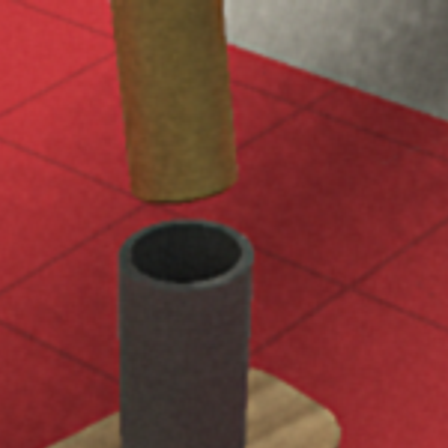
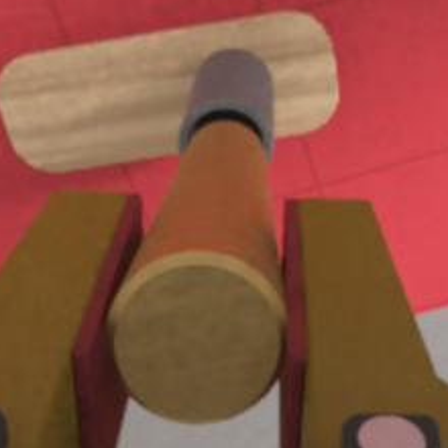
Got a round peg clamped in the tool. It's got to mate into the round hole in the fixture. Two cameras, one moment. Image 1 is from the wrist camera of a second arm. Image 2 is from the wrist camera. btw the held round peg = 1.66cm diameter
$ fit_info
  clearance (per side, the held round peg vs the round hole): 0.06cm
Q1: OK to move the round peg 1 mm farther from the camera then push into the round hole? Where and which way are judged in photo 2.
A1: Not yet. Swing the round peg's back end 14.9° farther from the camera, pivoting on its tip. Then make that move, and guide it straight in.
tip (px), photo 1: (184, 189)
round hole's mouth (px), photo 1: (185, 252)
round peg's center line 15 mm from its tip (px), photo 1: (175, 92)
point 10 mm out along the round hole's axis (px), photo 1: (186, 196)
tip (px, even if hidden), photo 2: (225, 159)
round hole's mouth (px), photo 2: (225, 145)
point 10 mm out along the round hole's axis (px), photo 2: (223, 164)
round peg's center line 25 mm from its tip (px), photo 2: (222, 182)
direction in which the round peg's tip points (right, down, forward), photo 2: [-0.06, -0.17, 0.98]
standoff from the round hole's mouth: 10 mm
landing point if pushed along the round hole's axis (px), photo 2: (228, 140)
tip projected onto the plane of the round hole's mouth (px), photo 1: (183, 247)
